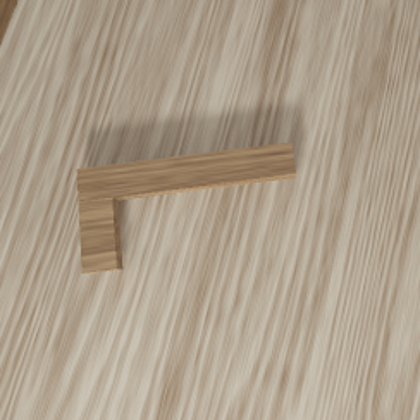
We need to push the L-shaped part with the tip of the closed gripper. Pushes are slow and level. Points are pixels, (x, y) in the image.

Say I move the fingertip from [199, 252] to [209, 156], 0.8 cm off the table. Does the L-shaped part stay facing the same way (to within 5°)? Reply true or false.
false
